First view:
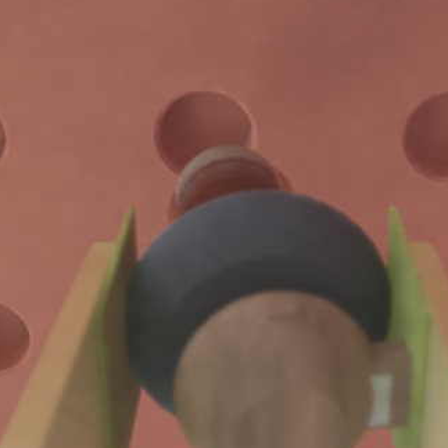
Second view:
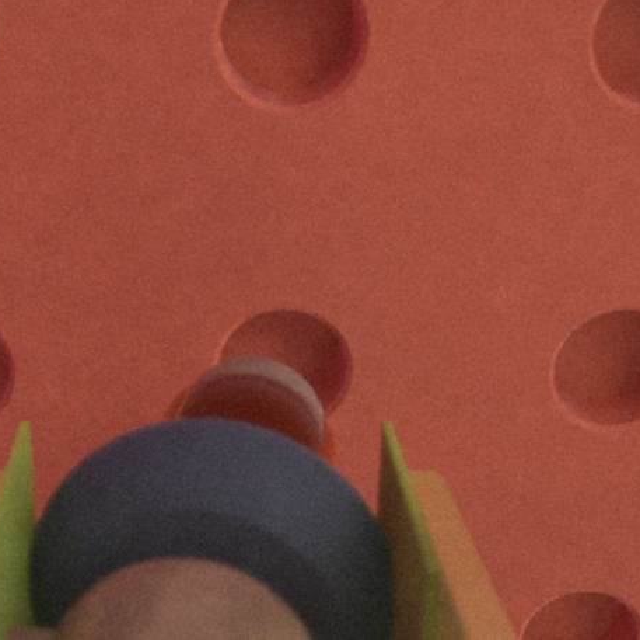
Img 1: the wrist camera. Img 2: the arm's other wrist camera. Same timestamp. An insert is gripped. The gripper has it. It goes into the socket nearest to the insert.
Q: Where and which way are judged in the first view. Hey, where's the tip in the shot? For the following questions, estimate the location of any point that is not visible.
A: (226, 189)
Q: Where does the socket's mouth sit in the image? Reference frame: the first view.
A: (205, 136)
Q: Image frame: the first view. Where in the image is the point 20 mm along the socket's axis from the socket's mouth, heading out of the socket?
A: (196, 191)
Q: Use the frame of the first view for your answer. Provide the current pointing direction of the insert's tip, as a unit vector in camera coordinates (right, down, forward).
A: [-0.16, -0.35, 0.92]
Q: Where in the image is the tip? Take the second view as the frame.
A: (254, 417)
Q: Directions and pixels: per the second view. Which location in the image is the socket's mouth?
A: (282, 371)
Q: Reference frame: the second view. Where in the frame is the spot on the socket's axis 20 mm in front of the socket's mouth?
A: (294, 453)
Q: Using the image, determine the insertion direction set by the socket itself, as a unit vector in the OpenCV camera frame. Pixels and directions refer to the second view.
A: [0.00, -0.34, 0.94]
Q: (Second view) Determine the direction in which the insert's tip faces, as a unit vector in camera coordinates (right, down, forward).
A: [0.16, -0.33, 0.93]
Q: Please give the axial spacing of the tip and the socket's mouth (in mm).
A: 15.7 mm
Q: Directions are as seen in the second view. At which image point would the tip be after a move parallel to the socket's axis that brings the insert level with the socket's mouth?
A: (249, 357)
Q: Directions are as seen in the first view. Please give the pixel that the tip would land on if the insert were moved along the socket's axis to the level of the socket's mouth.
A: (230, 147)
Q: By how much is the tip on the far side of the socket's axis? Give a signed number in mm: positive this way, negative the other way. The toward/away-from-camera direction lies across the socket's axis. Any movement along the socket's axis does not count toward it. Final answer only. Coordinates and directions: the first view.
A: 1.4
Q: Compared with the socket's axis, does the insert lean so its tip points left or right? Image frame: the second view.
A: Right
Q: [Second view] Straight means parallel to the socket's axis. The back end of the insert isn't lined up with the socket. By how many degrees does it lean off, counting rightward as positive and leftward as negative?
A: -9°
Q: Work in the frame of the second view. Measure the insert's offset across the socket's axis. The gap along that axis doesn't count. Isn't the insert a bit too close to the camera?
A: Yes
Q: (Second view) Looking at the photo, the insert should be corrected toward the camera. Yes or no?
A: No
